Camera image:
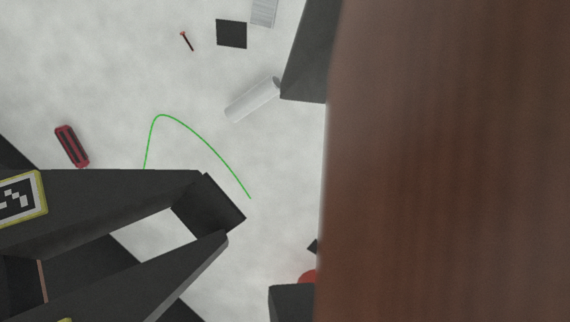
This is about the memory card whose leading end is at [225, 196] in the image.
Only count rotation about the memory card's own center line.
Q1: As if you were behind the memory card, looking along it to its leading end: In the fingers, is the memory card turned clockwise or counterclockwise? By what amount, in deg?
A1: 24° clockwise
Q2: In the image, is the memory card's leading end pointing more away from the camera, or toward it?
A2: Toward
